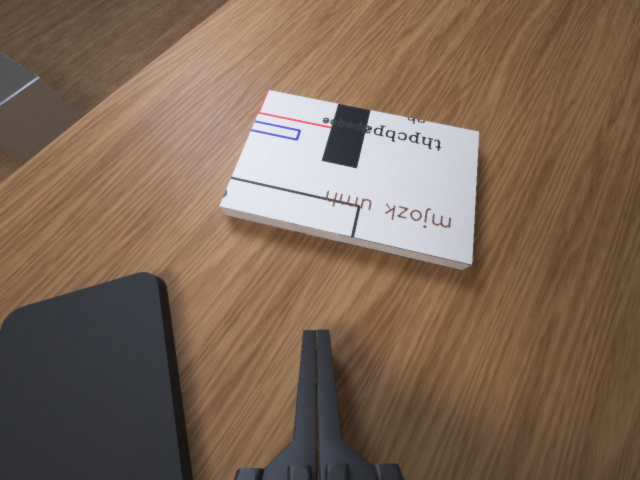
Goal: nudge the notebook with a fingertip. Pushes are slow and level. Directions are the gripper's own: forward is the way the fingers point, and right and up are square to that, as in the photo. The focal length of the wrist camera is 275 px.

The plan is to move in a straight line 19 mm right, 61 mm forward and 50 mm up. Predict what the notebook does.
It slides along with almost no turn.
